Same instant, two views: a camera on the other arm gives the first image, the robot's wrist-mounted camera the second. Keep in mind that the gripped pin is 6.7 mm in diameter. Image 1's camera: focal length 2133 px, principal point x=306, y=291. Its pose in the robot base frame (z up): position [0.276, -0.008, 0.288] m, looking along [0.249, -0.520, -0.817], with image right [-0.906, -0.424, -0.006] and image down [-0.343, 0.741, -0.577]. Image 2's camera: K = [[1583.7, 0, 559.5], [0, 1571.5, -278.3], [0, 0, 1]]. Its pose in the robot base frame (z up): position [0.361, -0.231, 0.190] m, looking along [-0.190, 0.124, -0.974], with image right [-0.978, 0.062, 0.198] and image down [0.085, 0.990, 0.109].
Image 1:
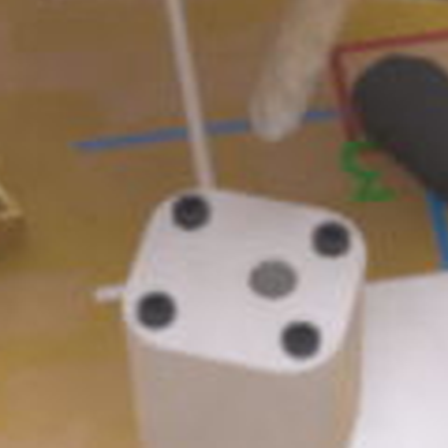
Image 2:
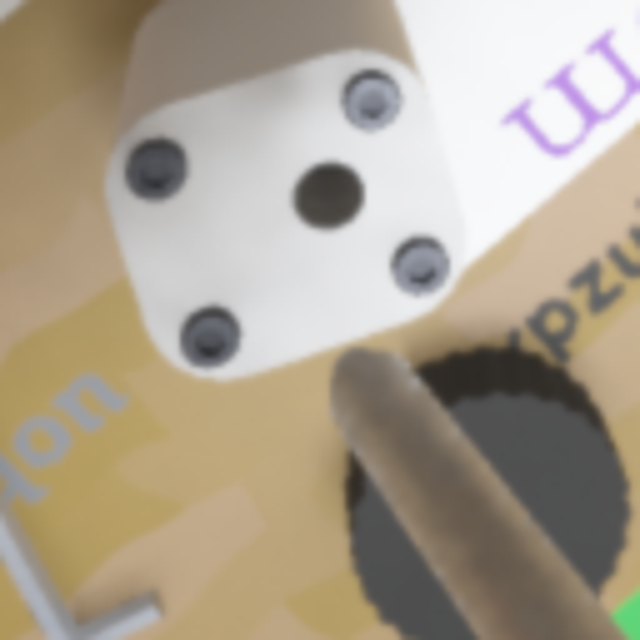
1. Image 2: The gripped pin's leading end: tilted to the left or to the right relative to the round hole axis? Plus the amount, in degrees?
16 degrees left
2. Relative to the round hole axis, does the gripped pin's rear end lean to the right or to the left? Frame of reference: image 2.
Right
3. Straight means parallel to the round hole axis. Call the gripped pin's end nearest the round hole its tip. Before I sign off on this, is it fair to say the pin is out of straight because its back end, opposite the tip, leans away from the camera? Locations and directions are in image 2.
Yes
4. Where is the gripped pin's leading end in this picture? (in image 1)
x=268, y=130
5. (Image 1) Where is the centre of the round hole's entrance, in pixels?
x=273, y=279
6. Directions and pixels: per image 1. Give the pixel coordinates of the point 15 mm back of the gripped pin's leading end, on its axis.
x=294, y=68
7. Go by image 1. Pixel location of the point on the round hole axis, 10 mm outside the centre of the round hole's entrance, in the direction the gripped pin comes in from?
x=271, y=237
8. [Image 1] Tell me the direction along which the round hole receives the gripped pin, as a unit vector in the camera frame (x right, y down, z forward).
[0.01, 0.58, 0.82]
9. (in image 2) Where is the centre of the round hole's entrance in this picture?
x=329, y=196
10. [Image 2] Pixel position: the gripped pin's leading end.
x=353, y=369
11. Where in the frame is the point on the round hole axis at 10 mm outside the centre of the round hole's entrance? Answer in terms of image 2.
x=335, y=239
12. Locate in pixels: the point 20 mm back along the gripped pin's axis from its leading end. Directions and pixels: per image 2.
x=455, y=508
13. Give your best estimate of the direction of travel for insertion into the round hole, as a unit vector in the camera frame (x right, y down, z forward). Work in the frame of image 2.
[-0.20, -0.11, 0.97]
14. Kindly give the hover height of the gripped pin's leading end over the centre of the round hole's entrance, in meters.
0.033
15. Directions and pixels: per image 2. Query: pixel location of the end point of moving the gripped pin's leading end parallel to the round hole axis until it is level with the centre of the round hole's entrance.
x=328, y=196
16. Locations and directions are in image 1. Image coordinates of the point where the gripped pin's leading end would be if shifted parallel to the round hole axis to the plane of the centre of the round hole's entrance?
x=273, y=279
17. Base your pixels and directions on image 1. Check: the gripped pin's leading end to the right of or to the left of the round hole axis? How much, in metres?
0.000 m
